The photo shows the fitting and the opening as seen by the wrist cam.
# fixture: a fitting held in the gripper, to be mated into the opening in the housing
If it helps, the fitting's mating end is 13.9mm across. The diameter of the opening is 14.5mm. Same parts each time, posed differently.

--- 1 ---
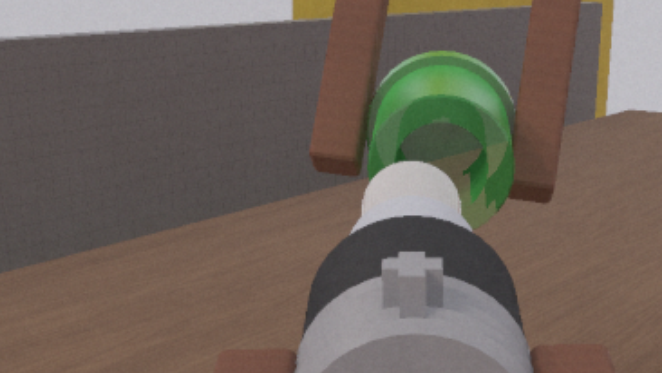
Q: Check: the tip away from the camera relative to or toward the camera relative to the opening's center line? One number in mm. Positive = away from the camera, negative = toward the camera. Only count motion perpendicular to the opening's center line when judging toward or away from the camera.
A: 1.2

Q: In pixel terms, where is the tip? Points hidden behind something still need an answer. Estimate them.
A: [411, 206]

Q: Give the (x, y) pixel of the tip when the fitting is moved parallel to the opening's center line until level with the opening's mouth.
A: [414, 175]

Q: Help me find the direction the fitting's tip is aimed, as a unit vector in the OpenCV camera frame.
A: [-0.02, -0.49, 0.87]

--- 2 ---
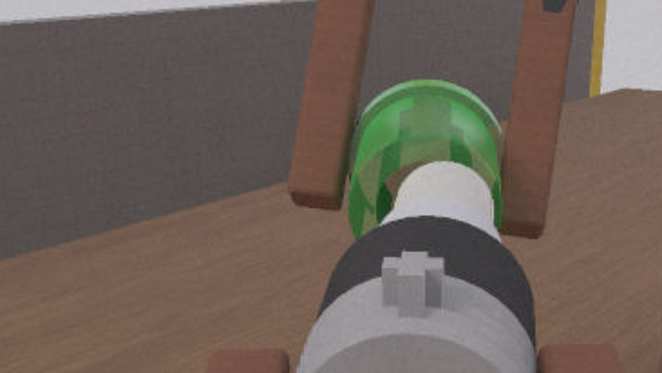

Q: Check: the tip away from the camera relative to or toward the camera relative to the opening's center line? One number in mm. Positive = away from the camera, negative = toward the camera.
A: -1.6

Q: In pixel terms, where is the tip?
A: [444, 207]

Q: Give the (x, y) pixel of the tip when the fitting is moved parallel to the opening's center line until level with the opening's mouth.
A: [444, 200]

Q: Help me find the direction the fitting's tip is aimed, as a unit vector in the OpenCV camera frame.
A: [0.06, -0.49, 0.87]

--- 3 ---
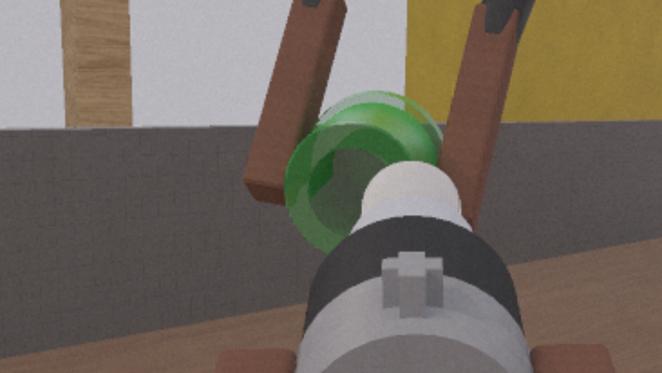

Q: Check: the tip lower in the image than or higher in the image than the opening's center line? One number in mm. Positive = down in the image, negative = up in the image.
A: -2.6

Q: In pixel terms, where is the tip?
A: [411, 206]

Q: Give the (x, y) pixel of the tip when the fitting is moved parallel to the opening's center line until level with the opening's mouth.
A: [428, 179]

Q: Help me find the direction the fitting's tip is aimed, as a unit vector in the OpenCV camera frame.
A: [-0.02, -0.49, 0.87]

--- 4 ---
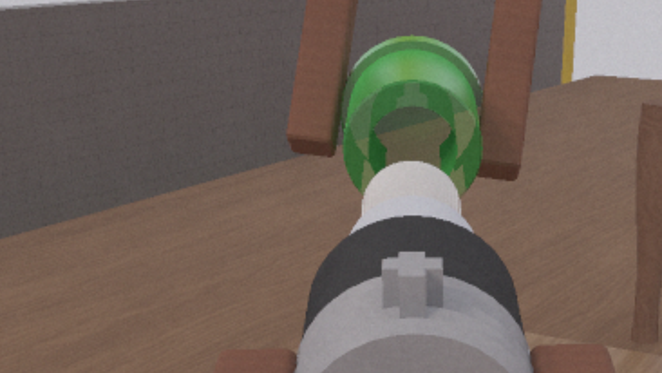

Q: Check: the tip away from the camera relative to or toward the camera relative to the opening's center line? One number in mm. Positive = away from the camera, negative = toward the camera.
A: 0.1

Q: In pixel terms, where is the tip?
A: [411, 206]

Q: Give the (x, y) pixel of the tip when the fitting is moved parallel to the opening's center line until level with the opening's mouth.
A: [411, 151]

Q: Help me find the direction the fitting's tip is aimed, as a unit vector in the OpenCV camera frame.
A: [-0.02, -0.49, 0.87]

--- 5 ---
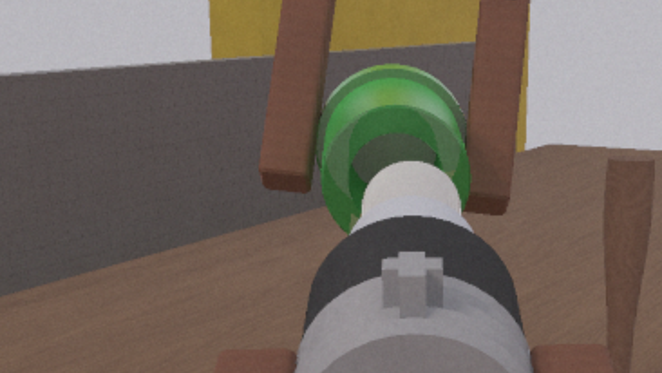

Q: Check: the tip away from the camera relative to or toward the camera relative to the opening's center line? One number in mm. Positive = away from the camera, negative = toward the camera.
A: 1.0

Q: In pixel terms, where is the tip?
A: [411, 206]

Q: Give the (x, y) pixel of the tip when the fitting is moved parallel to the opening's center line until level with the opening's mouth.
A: [408, 186]

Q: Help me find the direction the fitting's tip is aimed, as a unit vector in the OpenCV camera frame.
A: [-0.02, -0.49, 0.87]

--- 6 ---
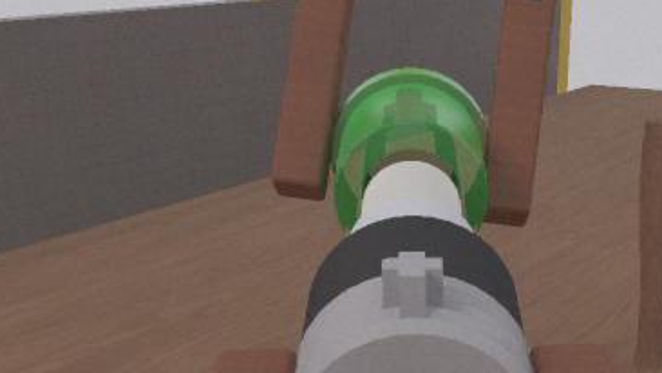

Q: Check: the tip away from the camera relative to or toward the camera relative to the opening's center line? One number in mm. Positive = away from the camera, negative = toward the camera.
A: 0.0

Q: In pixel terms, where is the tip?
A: [411, 206]

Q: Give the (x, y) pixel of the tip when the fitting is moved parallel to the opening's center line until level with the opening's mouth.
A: [411, 197]

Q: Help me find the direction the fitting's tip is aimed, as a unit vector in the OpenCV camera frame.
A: [-0.02, -0.49, 0.87]

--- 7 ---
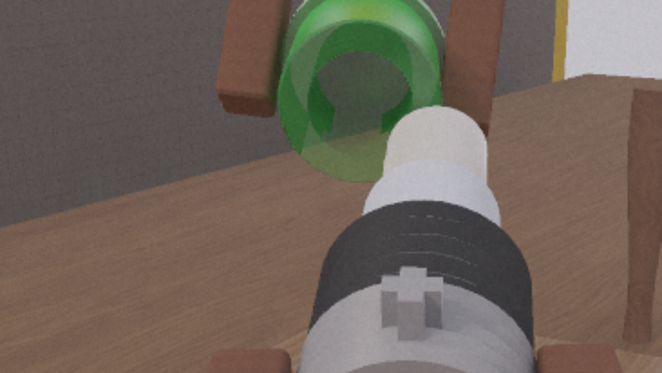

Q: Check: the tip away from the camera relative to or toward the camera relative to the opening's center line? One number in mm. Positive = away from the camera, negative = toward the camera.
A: 5.9

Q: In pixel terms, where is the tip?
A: [437, 151]

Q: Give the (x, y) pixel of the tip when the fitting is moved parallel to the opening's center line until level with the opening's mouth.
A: [437, 148]

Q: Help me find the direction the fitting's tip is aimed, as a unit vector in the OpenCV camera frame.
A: [0.05, -0.62, 0.78]

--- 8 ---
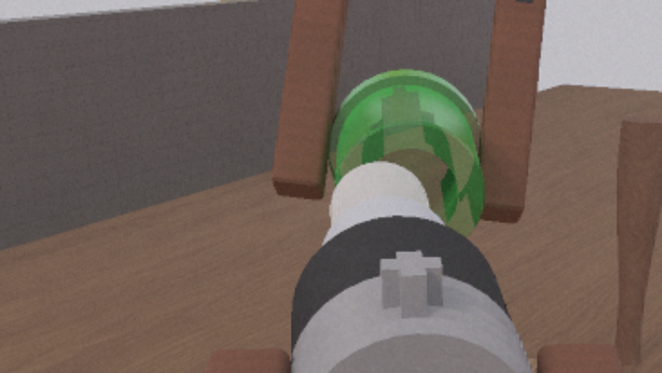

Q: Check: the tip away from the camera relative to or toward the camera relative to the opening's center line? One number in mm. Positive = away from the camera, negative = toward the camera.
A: -1.5

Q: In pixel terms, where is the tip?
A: [379, 208]

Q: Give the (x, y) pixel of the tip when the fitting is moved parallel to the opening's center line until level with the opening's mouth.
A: [378, 187]

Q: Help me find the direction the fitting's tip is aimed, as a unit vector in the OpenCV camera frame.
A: [-0.09, -0.49, 0.87]
